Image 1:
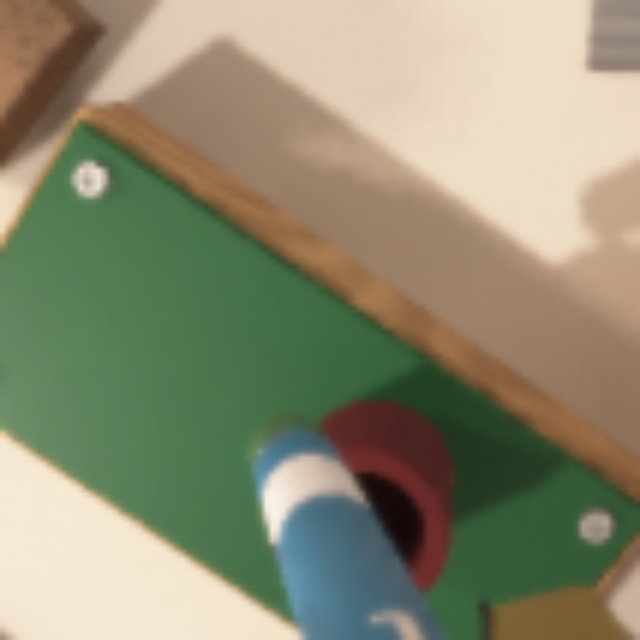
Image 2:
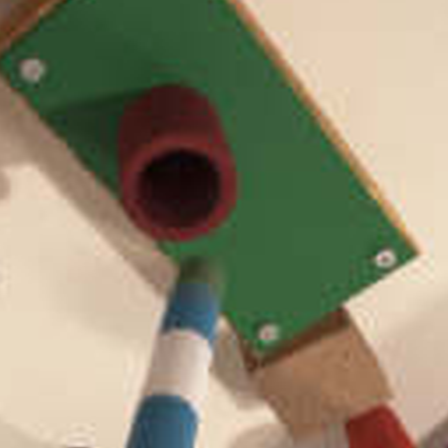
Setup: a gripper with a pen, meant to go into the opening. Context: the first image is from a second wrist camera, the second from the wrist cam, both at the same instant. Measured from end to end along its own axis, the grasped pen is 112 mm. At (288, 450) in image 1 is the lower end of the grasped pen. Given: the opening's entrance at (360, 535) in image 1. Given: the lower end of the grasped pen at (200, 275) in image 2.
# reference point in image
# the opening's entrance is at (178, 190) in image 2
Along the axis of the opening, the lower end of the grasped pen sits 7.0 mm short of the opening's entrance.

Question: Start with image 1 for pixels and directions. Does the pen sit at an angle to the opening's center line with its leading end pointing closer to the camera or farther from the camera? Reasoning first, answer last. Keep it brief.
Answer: Leading end at (288, 450)
50 mm back along its center line: (341, 571)
If it were straight, that would be at (213, 604)
The difference has a component of 68.5 px closer to the camera
At about 11.91 px/mm, that's 68.5 / 11.91 = 5.8 mm
Its rear end leans asin(5.8 / 50) = 7° that way, so its leading end points farther from the camera
Answer: farther
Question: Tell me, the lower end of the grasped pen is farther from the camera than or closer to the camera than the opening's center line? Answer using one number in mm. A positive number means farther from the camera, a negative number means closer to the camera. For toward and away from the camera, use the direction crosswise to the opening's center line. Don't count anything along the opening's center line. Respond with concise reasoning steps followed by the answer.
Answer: Image 1: leading end at (288, 450), opening at (360, 535)
Image 2: leading end at (200, 275), opening at (178, 190)
Let g be the gap along the axis, d the offset away from image 1's camera, and s the offset to the right in image 1
s ≈ -10.9 mm
In image 1 it looks -7.2 mm out along the axis: 0.31 g + 0.95 d + 0.1 s = -7.2
In image 2 it looks 15.6 mm out along the axis: 0.42 g - 0.62 d - 0.66 s = 15.6
Solving: g = 7.1 mm, d = -8.7 mm
Answer: -8.7
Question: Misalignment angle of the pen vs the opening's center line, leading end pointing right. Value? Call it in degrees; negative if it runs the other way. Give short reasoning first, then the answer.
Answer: Leading end at (288, 450)
50 mm back along its center line: (341, 571)
If it were straight, that would be at (213, 604)
The difference has a component of 109.6 px right
At about 12.69 px/mm, that's 109.6 / 12.69 = 8.6 mm
Its rear end leans asin(8.6 / 50) = 10° that way, so its leading end points left
Answer: -10
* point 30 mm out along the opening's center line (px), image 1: (337, 625)
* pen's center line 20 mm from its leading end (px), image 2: (186, 335)
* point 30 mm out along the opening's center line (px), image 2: (194, 274)
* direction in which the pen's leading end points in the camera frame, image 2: [0.21, -0.54, 0.81]
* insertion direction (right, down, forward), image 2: [0.00, -0.56, 0.83]
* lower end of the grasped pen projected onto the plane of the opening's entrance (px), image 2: (197, 256)
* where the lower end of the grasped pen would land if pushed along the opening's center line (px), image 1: (295, 436)
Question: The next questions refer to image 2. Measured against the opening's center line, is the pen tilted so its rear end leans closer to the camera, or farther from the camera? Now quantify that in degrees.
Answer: 3 deg closer
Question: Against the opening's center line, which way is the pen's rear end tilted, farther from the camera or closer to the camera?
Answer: closer
